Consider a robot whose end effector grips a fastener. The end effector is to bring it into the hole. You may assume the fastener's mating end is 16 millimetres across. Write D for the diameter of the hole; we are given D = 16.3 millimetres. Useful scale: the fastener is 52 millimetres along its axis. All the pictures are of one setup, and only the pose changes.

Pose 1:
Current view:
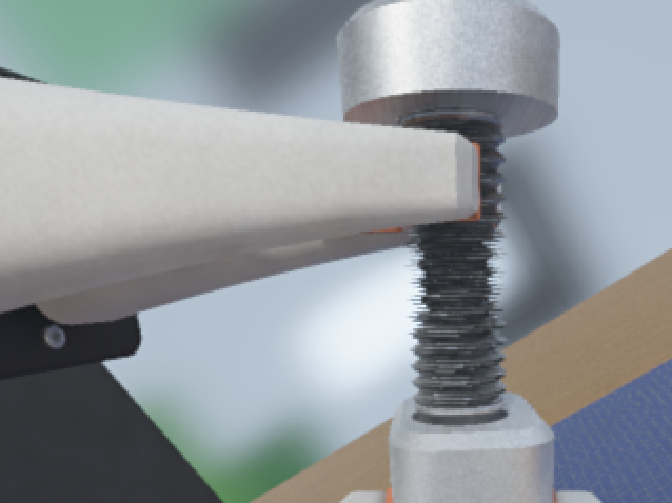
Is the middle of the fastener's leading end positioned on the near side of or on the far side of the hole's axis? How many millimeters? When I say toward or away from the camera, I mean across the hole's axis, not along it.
0.0 mm

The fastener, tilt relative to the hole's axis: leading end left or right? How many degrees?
0 deg
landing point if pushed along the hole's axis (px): x=460, y=414

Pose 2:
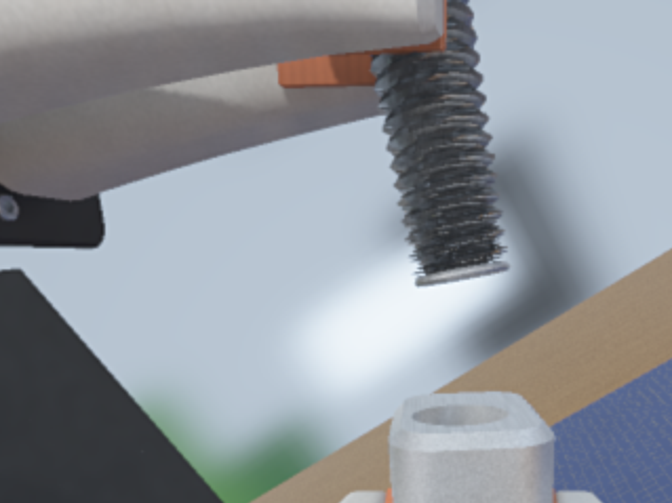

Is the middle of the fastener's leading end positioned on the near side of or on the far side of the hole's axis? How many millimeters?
1.7 mm to the far side

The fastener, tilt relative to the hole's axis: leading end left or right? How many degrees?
9 deg right
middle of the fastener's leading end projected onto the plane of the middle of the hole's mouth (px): x=466, y=412

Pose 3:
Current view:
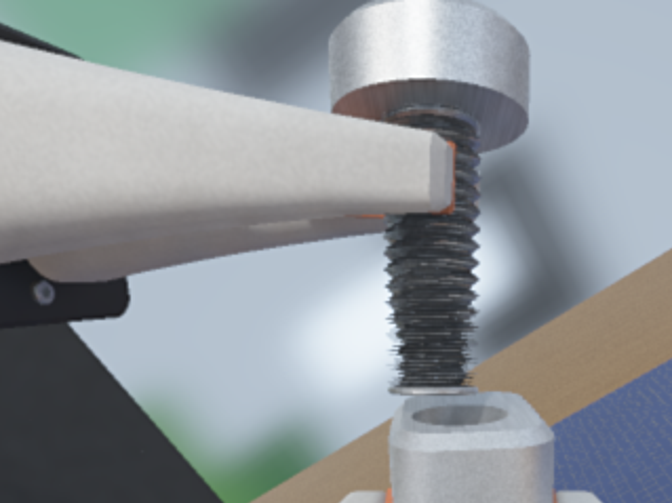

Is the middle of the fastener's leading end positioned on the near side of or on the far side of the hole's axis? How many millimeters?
3.1 mm to the far side

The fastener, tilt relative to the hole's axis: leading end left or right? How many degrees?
2 deg left
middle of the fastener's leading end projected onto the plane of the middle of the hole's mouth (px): x=433, y=411

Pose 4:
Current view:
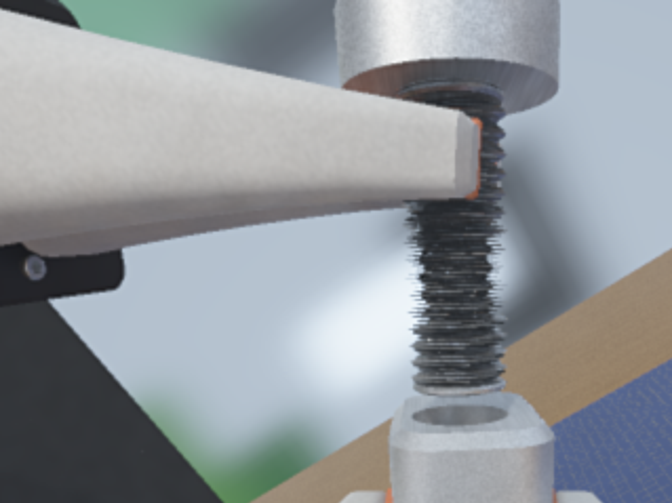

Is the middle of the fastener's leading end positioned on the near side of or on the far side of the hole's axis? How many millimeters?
0.0 mm

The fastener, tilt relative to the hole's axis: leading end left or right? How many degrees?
0 deg
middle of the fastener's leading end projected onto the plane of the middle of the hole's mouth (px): x=460, y=414

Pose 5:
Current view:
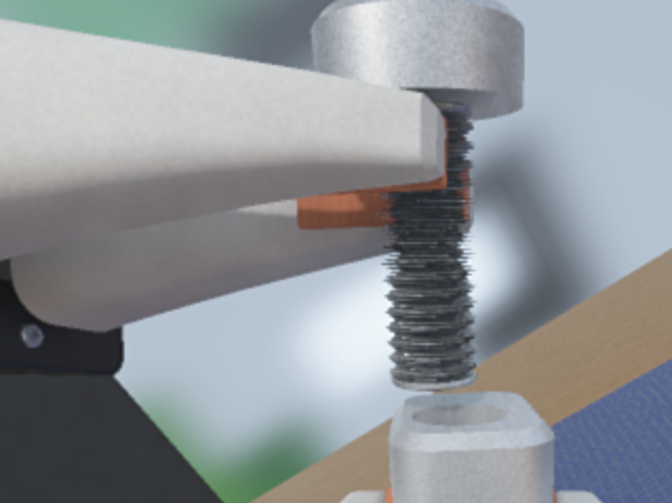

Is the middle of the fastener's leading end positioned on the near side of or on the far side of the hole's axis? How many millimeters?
9.1 mm to the far side

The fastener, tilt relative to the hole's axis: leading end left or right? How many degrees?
0 deg
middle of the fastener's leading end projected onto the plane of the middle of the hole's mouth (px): x=435, y=404

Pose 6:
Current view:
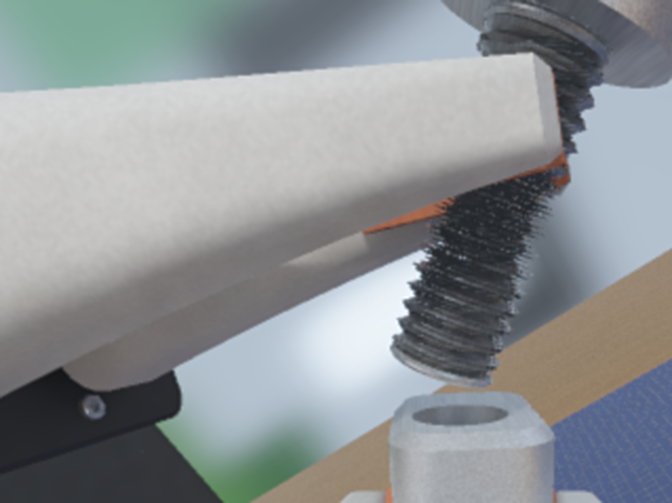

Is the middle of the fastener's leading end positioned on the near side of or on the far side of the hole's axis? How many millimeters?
11.5 mm to the near side

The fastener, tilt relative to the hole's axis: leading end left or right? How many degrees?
20 deg left
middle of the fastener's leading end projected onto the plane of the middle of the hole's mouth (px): x=443, y=431
